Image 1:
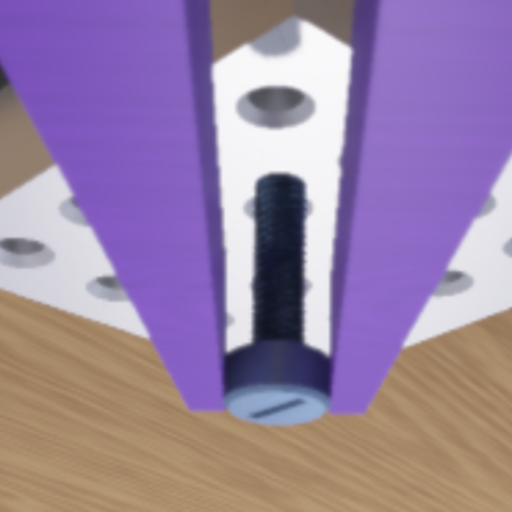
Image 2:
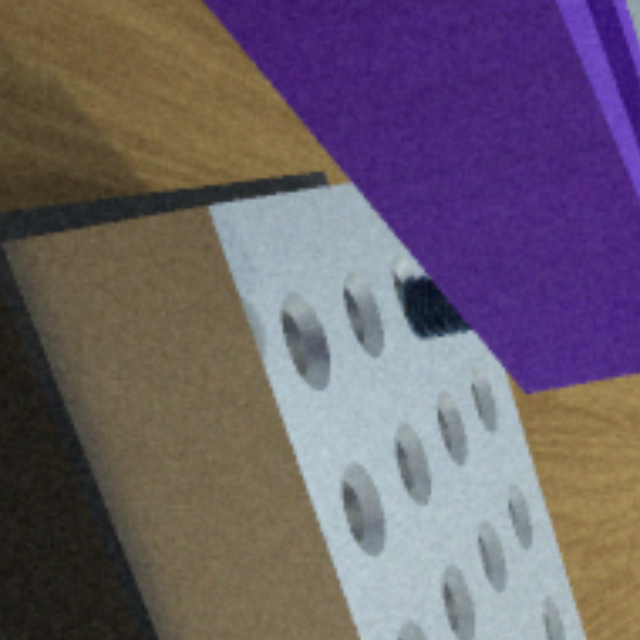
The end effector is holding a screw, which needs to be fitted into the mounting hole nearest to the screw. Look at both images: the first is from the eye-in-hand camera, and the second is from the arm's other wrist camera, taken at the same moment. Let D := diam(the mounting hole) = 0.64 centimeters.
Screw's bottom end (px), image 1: (280, 183)
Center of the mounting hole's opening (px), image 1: (275, 107)
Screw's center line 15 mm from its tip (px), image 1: (278, 313)
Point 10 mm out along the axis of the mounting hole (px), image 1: (277, 190)
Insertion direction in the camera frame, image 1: [-0.03, -0.98, 0.20]
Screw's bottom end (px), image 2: (413, 309)
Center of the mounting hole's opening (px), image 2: (307, 341)
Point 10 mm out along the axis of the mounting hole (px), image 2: (421, 318)
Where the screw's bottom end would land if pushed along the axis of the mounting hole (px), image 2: (301, 331)
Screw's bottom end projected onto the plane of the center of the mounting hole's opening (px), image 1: (279, 102)

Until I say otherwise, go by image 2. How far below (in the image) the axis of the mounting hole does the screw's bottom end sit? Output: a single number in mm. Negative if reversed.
-1.0

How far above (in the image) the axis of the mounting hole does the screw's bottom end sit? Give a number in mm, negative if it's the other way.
1.0

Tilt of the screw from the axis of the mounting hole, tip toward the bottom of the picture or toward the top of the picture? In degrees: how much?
2 deg up

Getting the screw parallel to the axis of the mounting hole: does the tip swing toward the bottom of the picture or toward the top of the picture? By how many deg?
2 deg down

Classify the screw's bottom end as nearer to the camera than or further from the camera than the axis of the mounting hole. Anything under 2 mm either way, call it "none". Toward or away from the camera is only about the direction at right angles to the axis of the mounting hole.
none

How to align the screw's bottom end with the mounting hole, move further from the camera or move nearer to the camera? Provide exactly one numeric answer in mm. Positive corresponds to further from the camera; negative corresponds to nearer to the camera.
0.6

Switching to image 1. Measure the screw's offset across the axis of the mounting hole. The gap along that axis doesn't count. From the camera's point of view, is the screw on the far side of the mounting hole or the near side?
The near side
